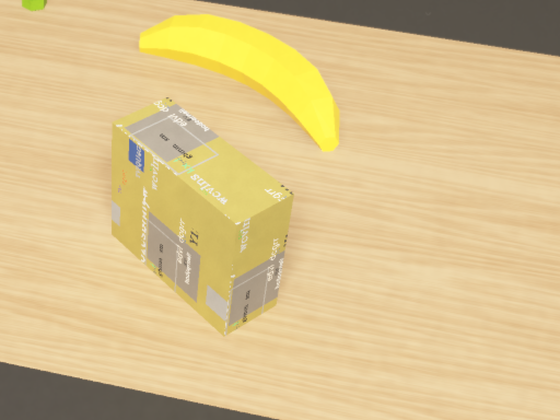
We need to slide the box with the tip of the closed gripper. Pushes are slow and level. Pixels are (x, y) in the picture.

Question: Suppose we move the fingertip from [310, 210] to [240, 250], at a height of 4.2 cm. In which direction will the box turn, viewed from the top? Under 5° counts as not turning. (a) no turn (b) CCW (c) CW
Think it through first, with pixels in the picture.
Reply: In the picture, it goes mostly left.
The center of mass is at [195, 215]. Projected to the push's height, it's at [197, 195].
The push's line passes below the center of mass.
Pushing left, below the center of mass, turns it clockwise.
Answer: c
